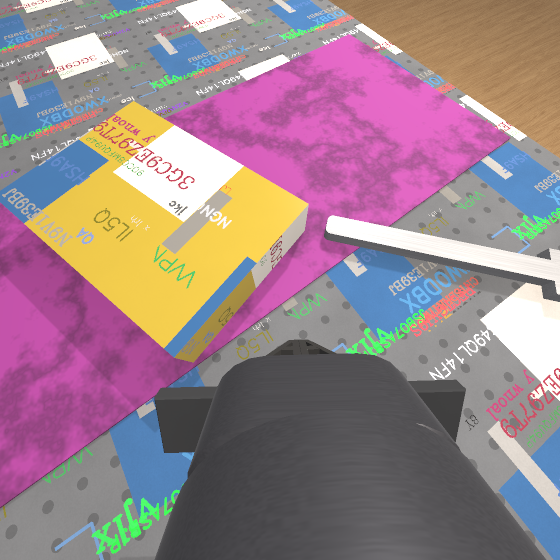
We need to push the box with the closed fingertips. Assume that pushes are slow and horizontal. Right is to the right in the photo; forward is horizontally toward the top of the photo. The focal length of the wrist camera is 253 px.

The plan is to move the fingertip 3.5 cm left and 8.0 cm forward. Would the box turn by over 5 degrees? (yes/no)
yes

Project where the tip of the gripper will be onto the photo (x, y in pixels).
(242, 224)

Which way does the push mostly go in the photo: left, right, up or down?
up

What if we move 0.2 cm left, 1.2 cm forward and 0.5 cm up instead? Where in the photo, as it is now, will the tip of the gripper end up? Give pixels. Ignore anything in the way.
(294, 324)

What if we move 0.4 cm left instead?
(290, 347)
